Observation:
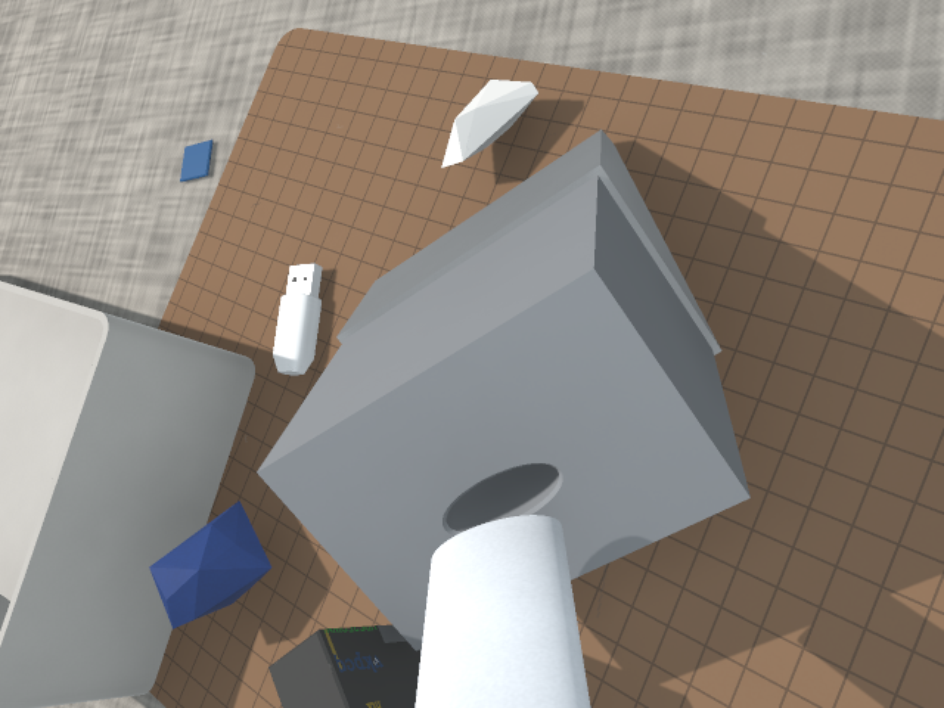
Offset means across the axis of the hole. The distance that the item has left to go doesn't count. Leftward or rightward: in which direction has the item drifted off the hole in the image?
Rightward
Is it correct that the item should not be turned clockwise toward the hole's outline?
Yes
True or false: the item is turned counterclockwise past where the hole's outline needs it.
False
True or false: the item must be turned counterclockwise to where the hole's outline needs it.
True
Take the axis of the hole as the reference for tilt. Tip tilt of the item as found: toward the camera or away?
As found, the tip is tilted 7° away from the camera.
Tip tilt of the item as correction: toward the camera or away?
As correction, the tip should be tilted 7° toward the camera.
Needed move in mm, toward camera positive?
4.4 mm
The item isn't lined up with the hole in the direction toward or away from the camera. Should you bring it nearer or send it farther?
Nearer
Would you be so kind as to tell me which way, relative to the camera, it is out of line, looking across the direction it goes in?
Away from the camera
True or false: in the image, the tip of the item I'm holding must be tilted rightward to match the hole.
True
